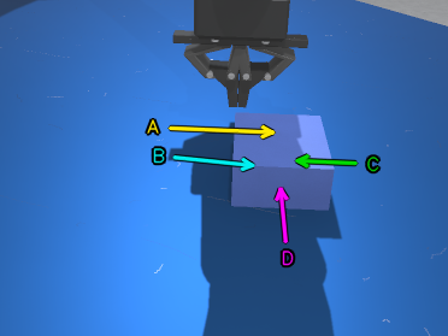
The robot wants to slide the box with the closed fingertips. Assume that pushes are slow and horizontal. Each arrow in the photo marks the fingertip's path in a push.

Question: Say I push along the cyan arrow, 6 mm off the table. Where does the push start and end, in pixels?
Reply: From (174, 157) to (252, 165)

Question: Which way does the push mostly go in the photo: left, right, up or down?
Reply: right

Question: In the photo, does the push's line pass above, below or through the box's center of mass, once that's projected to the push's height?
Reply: Through it

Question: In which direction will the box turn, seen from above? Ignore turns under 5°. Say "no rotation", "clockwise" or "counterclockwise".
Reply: no rotation
